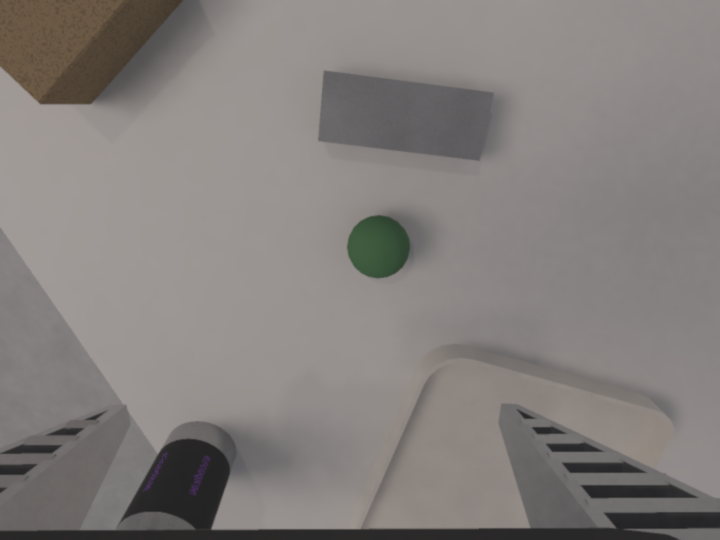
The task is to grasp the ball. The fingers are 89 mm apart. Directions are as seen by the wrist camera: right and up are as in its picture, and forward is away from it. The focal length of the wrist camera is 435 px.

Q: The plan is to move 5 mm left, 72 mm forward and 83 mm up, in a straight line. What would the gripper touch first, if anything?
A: Nothing
